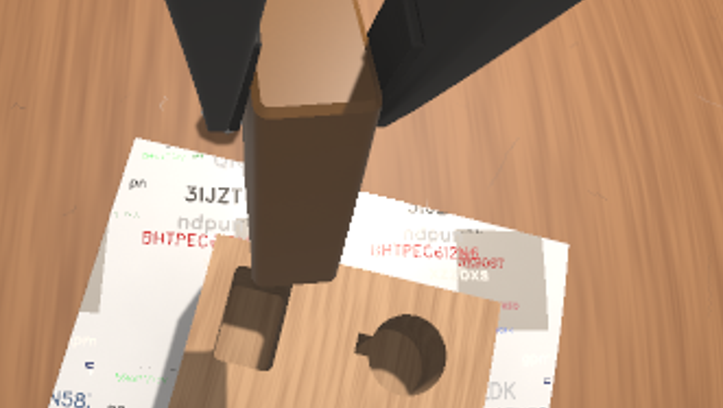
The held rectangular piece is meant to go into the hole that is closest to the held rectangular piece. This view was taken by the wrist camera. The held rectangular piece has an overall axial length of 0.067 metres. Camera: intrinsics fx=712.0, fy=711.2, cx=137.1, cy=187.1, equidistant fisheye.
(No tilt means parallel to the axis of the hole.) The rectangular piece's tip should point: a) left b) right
a

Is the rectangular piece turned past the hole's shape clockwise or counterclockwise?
counterclockwise

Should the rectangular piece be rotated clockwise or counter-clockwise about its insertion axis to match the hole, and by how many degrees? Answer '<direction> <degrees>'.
clockwise 18

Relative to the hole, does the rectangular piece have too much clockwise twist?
No.

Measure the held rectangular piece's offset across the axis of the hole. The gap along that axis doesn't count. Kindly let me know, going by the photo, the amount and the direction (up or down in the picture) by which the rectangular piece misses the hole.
Up, 9 mm

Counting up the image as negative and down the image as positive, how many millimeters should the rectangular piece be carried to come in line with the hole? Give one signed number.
+9 mm

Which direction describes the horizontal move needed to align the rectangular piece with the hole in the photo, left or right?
Left

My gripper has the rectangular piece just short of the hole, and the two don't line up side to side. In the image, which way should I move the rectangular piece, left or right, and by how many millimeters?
Left, 4 mm

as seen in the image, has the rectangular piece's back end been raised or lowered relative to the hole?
it's been raised.

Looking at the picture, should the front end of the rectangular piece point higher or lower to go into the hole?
higher

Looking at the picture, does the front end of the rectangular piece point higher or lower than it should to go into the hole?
lower
